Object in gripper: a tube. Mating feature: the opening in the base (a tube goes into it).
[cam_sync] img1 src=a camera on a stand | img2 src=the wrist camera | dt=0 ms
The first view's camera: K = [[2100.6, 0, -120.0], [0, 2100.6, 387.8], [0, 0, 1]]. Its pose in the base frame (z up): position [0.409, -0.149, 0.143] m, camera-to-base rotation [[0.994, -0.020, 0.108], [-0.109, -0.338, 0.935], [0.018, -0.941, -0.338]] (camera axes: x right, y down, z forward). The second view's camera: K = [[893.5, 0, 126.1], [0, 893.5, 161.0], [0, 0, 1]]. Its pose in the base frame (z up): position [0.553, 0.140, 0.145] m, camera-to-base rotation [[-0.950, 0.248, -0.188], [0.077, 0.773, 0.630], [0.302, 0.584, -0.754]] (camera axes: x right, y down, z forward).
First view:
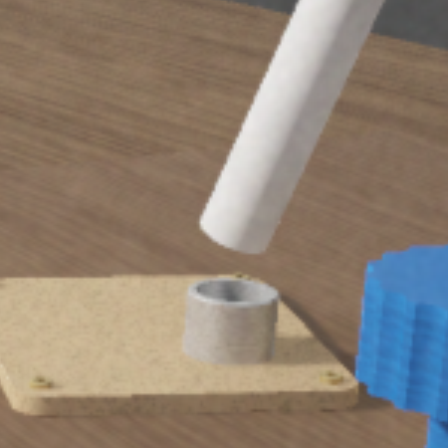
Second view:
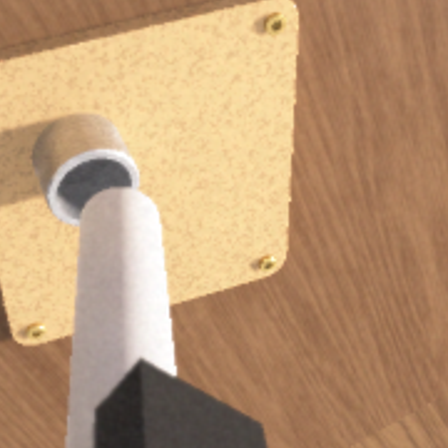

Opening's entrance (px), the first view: (233, 290)
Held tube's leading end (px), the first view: (233, 234)
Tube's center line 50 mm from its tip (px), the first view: (336, 12)
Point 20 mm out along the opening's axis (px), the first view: (240, 195)
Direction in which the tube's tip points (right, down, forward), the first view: [-0.30, 0.80, 0.52]
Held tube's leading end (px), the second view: (119, 222)
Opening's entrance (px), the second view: (94, 190)
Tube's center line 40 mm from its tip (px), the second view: (122, 361)
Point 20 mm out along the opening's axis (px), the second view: (125, 259)
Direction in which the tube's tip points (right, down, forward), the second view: [-0.02, -0.42, 0.91]
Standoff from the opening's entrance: 13 mm
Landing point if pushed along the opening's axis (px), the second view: (100, 180)
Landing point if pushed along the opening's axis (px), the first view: (229, 293)
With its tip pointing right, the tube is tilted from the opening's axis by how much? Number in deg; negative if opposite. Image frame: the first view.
-19
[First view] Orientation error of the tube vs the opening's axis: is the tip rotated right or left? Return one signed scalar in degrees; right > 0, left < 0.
-19
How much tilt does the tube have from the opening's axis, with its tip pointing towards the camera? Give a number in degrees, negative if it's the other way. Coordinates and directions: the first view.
-10
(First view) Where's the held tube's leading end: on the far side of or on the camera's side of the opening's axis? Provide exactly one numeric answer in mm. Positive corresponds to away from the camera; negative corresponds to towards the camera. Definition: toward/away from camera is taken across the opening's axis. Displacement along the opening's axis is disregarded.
-2
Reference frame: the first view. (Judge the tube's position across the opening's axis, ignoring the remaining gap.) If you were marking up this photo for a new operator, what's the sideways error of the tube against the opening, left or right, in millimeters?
Left, 1 mm
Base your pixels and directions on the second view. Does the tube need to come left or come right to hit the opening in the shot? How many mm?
Left, 2 mm
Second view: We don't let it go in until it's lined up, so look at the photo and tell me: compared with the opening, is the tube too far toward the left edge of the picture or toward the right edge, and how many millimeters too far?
Toward the right edge, 2 mm
